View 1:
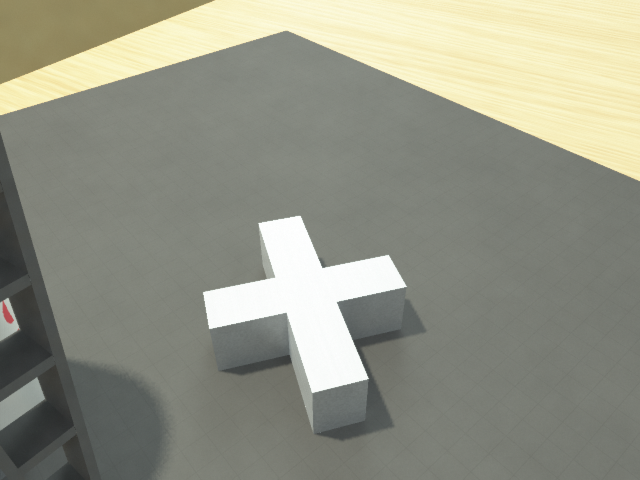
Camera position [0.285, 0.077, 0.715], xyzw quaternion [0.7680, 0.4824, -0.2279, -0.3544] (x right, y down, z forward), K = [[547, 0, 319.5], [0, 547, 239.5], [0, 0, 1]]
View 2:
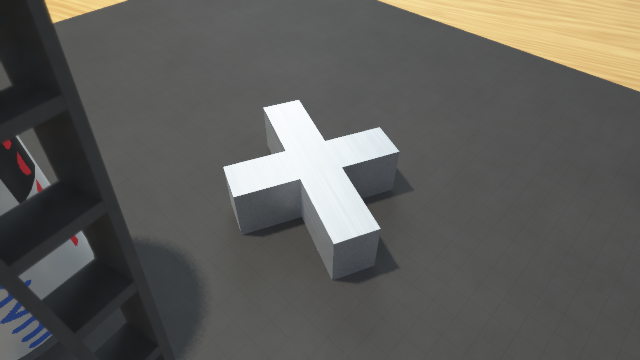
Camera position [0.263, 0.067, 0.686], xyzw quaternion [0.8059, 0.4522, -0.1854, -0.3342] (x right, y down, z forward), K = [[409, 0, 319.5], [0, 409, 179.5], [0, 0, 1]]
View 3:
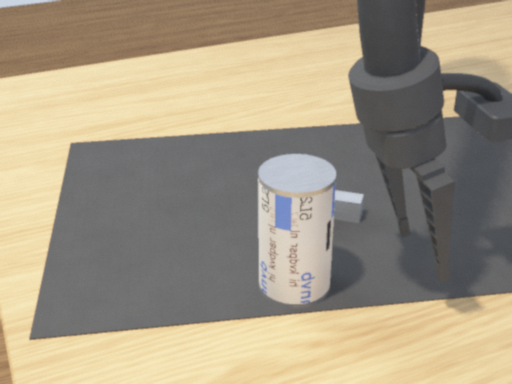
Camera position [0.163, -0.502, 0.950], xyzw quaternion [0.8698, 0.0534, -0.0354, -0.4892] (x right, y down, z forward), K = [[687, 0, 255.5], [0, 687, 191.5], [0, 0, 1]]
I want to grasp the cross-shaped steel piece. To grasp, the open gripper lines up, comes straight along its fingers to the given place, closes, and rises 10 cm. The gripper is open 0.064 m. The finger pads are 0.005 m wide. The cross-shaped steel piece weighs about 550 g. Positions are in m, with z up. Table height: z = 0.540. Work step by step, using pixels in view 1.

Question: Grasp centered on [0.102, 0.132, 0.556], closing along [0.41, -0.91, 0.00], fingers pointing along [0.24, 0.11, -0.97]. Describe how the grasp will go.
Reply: Open fingertips: [205, 278] and [306, 207]
Their height above the table: 0.016 m
Way in: clear.
The fingers overlap it by 0.009 m from their tips.
They meet a corner or a slope.
That's too steep for friction to hold.
Answer: It slips out as the fingers close.
